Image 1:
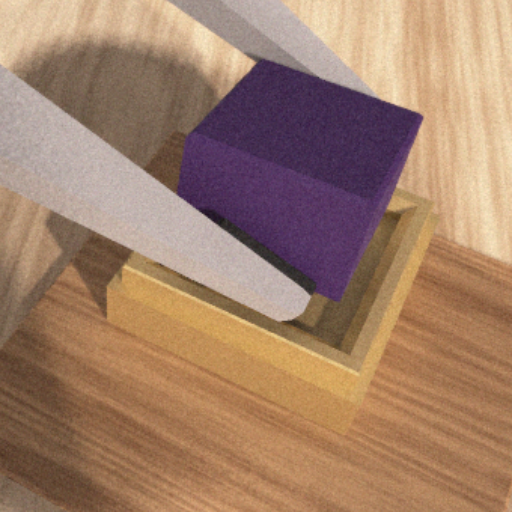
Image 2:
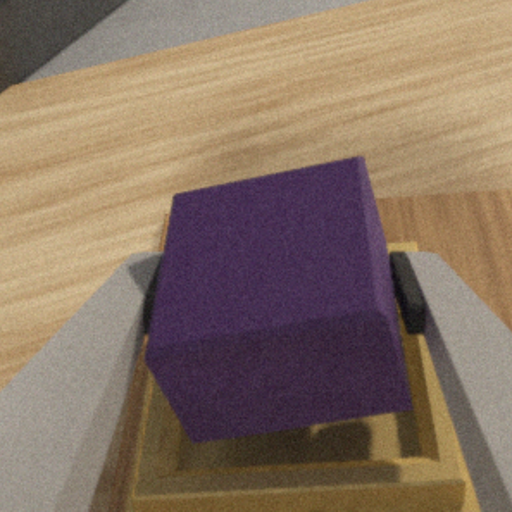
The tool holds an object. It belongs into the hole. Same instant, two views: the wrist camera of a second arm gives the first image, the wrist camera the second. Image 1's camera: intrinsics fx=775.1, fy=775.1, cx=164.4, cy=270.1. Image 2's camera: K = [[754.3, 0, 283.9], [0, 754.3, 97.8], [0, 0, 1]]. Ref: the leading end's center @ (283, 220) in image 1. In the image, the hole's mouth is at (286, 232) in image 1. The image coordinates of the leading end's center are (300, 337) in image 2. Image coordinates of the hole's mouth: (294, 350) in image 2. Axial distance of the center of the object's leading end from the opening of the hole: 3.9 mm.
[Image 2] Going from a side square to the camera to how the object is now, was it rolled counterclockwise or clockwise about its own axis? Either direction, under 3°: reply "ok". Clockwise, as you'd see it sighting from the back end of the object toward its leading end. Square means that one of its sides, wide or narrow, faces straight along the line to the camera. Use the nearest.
Clockwise
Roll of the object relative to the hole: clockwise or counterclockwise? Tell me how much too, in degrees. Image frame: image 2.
0°
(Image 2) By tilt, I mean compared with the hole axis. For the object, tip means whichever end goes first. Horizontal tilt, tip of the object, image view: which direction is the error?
Right
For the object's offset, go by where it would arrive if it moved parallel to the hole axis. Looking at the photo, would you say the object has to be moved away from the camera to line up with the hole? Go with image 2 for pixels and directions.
Yes
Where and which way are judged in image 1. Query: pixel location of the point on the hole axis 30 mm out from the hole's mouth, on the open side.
(322, 100)
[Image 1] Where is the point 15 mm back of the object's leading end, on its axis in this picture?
(304, 149)
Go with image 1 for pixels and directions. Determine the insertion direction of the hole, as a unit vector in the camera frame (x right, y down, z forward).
[-0.05, 0.61, 0.79]
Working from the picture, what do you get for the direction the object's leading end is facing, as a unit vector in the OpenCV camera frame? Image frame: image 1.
[-0.11, 0.72, 0.69]
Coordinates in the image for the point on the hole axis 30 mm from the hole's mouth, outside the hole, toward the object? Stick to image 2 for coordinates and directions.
(274, 200)
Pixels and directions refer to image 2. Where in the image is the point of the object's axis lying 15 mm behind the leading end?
(273, 269)
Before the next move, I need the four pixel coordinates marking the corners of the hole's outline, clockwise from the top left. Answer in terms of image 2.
(195, 274), (392, 261), (422, 448), (171, 462)
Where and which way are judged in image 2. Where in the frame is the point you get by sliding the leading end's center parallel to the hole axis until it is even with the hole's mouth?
(302, 354)
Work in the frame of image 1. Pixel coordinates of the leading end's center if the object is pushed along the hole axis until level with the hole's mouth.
(280, 234)
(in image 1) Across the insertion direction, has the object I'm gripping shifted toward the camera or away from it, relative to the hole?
It has shifted toward the camera.
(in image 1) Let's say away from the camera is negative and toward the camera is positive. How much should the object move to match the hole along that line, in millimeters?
-1.0 mm
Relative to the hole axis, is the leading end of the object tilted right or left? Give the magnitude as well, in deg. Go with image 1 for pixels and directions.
Left, 1°
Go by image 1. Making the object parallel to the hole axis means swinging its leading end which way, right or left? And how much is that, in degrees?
Right, 1°
